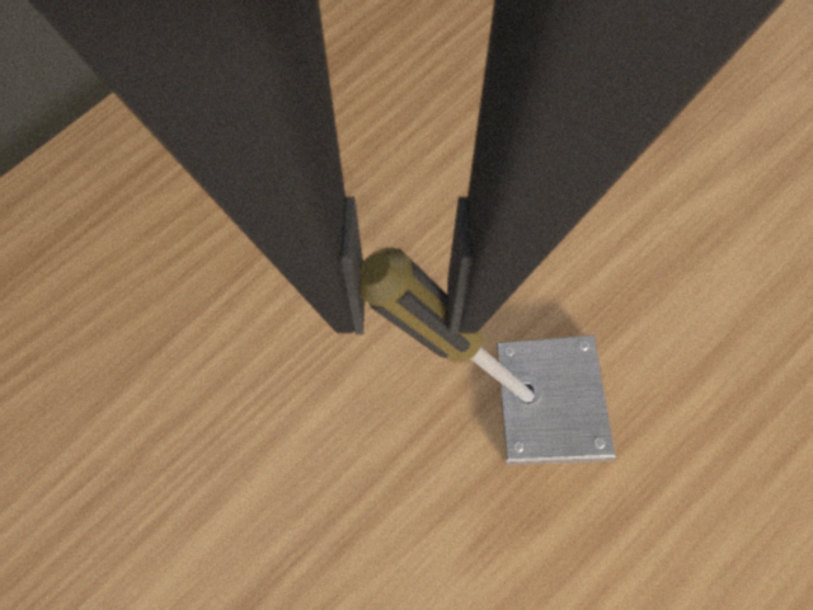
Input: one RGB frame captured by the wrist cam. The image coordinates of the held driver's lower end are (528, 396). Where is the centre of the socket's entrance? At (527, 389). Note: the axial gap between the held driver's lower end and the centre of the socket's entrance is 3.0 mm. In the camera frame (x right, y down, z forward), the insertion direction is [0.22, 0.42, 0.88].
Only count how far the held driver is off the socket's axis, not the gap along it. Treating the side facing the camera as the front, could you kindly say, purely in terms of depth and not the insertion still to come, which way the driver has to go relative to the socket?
Toward the back

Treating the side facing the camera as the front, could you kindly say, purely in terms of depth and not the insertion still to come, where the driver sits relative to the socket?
In front of it

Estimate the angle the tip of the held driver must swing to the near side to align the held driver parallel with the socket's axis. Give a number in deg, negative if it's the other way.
1

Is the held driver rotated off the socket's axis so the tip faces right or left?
right

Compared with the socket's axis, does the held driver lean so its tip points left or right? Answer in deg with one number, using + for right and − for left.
15
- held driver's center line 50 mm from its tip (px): (485, 360)
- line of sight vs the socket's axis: 16°
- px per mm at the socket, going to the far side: 2.4
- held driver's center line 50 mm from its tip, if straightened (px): (526, 355)
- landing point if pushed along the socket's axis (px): (528, 398)
